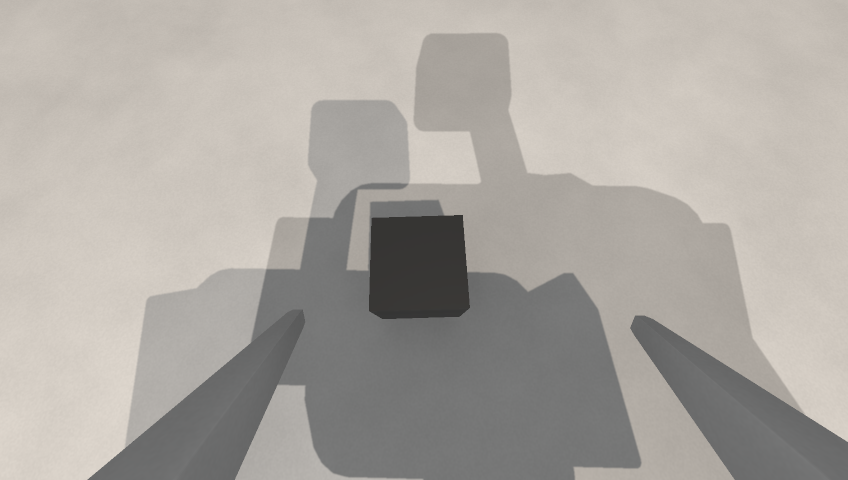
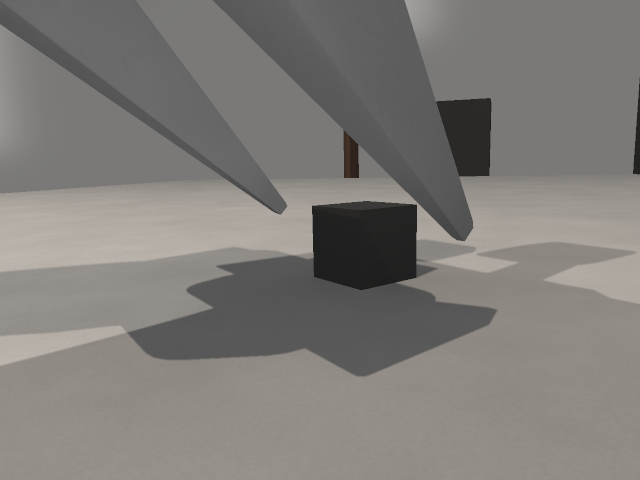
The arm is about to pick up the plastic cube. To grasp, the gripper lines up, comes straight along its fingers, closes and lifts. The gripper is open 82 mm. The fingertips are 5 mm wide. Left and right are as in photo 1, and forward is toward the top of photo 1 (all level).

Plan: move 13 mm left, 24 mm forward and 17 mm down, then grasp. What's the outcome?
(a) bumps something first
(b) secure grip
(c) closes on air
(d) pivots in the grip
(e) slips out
b

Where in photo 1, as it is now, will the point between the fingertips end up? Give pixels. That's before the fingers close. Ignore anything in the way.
[416, 248]

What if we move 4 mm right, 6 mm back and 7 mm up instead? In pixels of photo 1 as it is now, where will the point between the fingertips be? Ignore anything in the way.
[492, 342]

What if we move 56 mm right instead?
[692, 318]

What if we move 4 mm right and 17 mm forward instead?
[479, 252]

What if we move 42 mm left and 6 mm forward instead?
[304, 294]
